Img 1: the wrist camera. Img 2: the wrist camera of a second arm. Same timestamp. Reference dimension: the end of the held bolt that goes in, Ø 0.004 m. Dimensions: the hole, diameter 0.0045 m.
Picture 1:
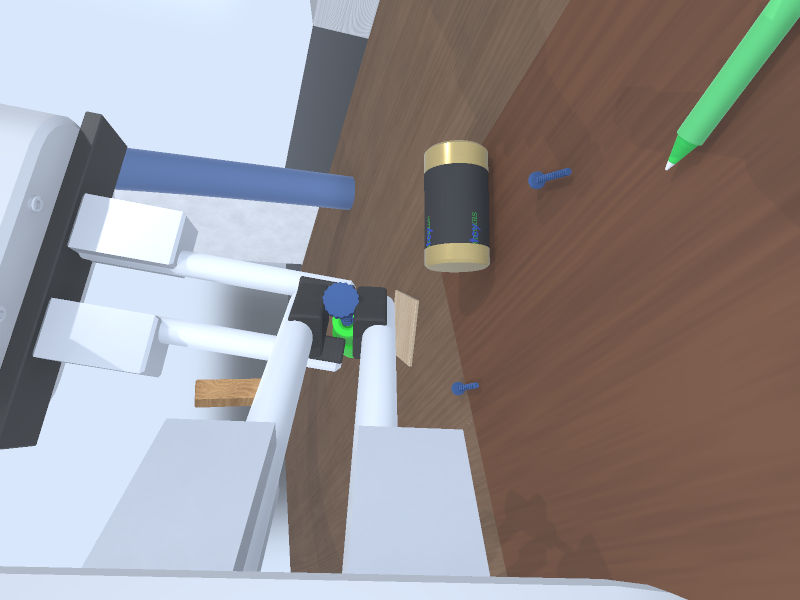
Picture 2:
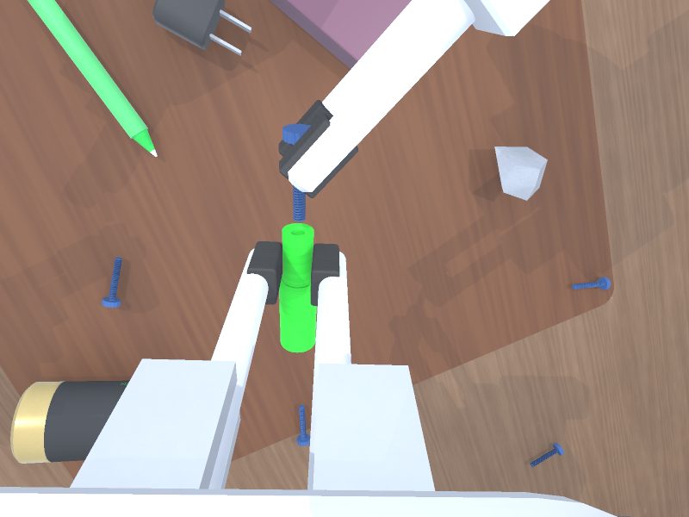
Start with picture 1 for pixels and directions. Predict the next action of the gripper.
It's lined up and straight, so push it straight in.
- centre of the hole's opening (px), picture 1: (348, 321)
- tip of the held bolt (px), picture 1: (347, 320)
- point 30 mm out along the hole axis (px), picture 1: (342, 299)
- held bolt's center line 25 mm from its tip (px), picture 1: (341, 302)
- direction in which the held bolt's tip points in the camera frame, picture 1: [-0.04, 0.22, 0.98]
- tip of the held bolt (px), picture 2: (299, 219)
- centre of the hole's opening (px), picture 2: (297, 230)
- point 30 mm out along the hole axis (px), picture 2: (297, 137)
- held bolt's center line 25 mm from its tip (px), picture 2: (299, 140)
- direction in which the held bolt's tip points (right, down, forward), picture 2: [-0.06, 0.83, 0.55]
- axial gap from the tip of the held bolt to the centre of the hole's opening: 4.0 mm
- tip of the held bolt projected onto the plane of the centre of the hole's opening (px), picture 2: (299, 230)
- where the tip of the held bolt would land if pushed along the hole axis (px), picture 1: (348, 322)
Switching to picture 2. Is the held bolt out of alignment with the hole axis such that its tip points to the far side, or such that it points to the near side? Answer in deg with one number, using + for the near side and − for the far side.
-1
